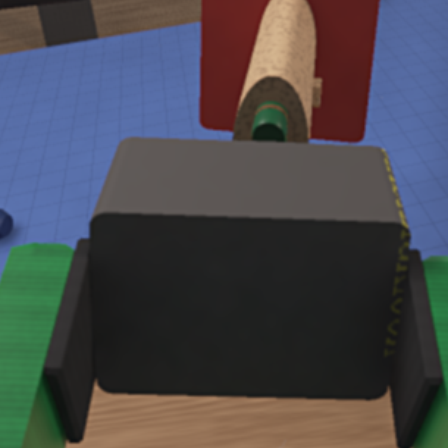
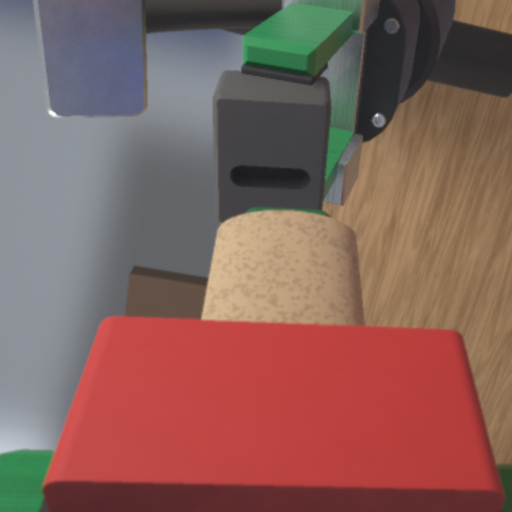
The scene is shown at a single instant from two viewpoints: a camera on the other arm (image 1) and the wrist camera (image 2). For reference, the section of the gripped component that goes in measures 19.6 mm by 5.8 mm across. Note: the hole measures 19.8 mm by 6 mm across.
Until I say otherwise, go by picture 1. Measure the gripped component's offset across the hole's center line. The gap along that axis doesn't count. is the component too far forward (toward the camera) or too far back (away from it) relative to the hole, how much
too far back, 4.9 mm
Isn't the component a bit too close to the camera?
No
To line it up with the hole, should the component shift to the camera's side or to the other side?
the camera's side
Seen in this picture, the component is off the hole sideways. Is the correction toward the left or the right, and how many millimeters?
Toward the right, 0.6 mm
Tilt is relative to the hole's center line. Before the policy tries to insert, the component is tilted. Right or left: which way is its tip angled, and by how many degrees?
Left, 5 degrees
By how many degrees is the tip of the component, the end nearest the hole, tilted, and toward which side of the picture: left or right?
5° to the left
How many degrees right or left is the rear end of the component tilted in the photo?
5° right.
